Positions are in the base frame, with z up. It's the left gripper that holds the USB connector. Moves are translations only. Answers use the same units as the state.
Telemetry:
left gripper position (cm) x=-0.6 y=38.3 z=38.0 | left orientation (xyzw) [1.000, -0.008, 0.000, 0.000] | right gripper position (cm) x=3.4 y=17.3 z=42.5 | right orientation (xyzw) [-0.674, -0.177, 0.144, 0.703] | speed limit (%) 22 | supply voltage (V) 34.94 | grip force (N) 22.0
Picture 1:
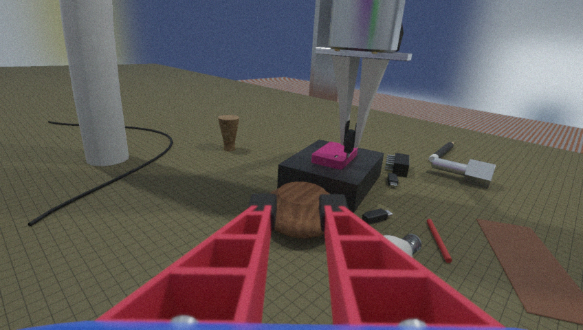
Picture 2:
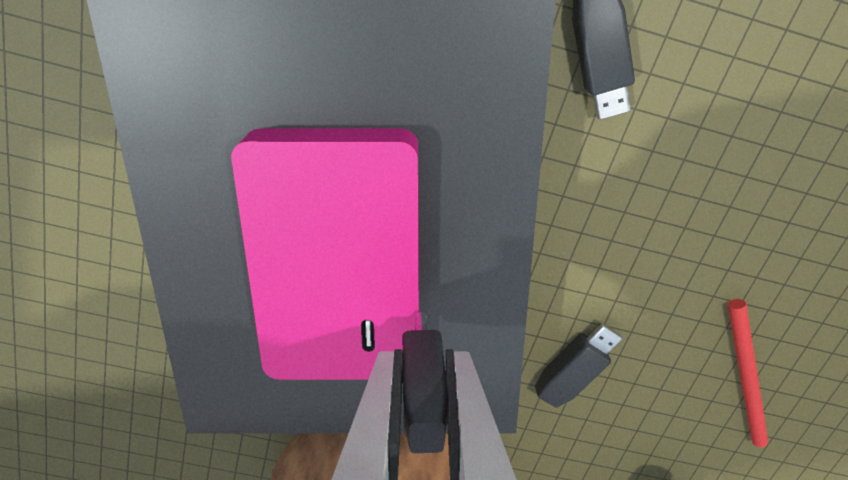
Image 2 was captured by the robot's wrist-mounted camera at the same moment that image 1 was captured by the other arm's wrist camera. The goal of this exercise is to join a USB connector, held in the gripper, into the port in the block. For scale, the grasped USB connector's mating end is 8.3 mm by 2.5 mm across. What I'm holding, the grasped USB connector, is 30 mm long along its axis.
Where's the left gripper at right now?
x=-0.6 y=38.3 z=38.0
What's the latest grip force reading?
22.0 N
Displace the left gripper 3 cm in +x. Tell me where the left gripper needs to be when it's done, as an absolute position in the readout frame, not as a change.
x=2.4 y=38.3 z=38.0
